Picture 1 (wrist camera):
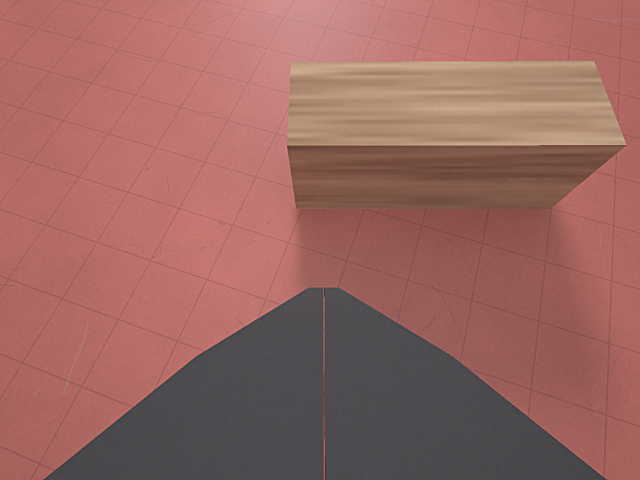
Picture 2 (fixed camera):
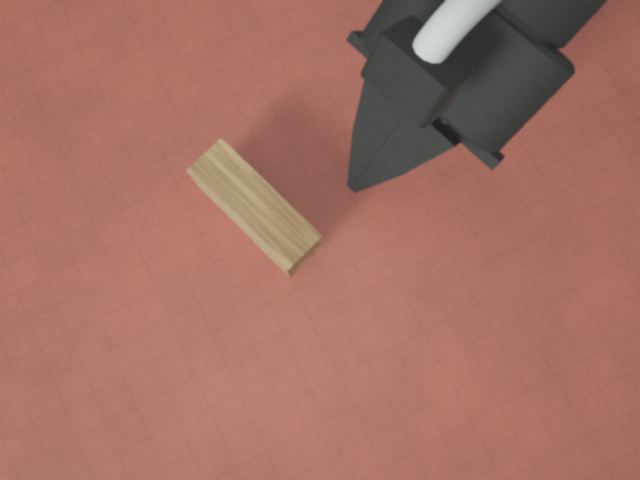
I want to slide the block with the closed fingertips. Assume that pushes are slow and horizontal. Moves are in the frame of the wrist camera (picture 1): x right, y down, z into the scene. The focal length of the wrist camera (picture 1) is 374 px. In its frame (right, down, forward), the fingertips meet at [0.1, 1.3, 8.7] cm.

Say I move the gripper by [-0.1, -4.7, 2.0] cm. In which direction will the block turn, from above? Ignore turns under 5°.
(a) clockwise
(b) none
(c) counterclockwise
a
